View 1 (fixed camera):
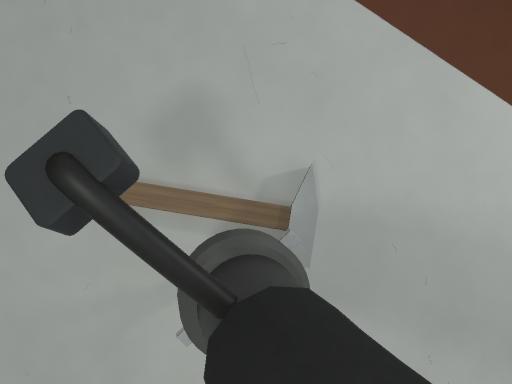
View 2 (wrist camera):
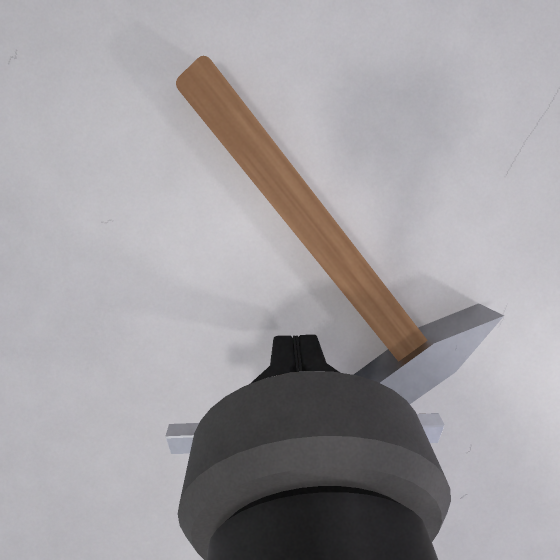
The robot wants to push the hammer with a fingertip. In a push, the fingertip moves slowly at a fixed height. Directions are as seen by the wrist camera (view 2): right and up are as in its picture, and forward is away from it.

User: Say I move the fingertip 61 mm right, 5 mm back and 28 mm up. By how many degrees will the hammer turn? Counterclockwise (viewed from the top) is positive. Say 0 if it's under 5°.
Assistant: -51
